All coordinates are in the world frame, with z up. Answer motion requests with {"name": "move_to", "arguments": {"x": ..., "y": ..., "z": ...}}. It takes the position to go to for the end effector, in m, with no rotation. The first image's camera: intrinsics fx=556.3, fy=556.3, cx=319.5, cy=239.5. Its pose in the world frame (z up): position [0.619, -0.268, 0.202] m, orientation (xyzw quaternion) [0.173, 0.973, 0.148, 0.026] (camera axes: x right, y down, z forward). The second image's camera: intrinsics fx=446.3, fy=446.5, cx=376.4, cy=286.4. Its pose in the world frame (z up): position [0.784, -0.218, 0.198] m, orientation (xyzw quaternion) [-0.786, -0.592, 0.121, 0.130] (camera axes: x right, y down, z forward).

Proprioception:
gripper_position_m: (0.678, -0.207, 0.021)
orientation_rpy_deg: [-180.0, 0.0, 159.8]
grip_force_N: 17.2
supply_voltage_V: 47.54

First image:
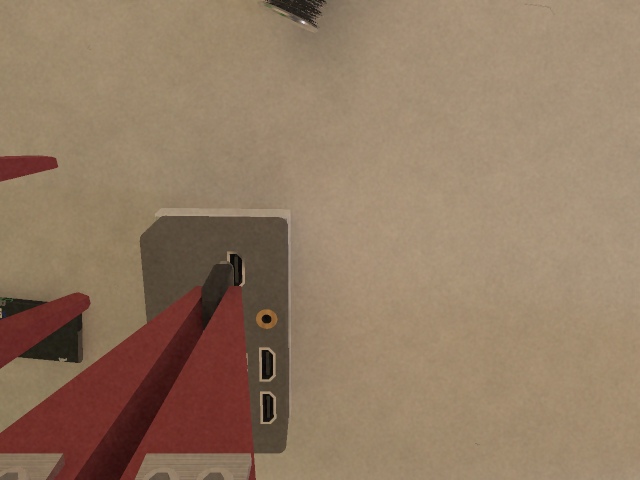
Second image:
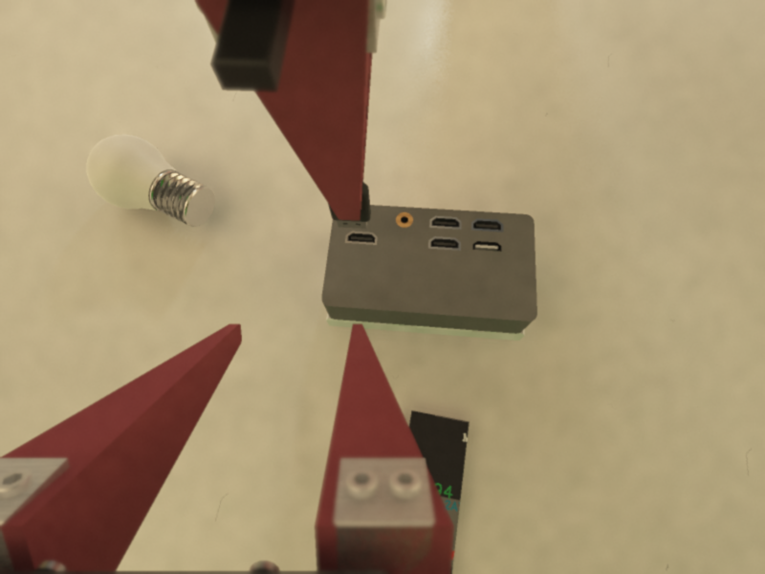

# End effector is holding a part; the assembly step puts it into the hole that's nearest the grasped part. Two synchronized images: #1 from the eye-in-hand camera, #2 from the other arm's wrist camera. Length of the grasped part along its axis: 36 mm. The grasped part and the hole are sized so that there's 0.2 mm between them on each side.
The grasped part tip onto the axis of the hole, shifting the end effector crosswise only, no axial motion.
{"name": "move_to", "arguments": {"x": 0.678, "y": -0.204, "z": 0.021}}
